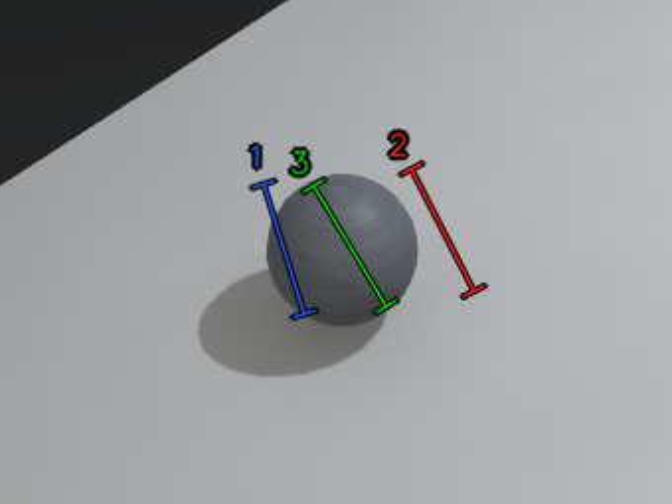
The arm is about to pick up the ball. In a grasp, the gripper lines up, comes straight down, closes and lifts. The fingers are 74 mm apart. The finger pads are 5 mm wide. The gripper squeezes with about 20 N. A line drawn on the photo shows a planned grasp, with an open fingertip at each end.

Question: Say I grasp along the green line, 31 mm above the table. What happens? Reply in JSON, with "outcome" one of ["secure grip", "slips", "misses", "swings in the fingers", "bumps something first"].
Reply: {"outcome": "secure grip"}
